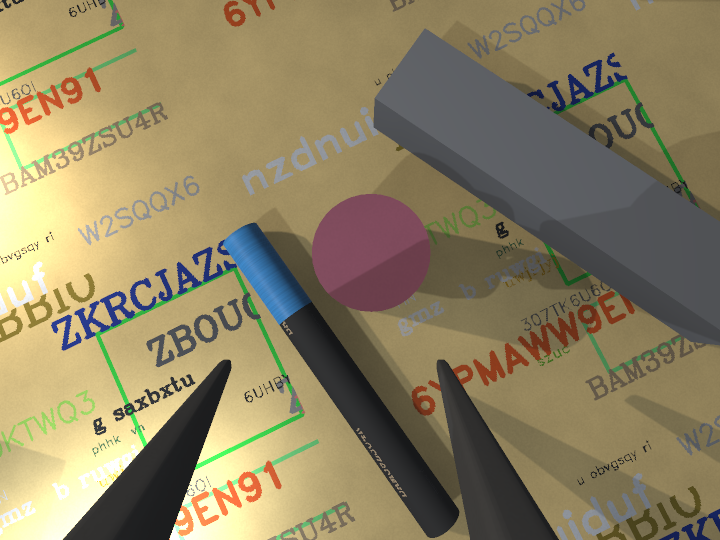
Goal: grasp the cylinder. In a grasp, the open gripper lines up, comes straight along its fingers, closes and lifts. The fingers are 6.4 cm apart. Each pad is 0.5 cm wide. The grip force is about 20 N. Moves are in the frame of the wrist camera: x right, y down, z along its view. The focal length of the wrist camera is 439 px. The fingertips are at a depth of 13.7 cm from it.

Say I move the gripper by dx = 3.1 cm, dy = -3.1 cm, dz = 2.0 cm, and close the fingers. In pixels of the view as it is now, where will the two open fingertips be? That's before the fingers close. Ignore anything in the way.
[334, 265] and [514, 265]

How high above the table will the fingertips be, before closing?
3.1 cm

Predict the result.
A finger hits the cylinder on the way in.
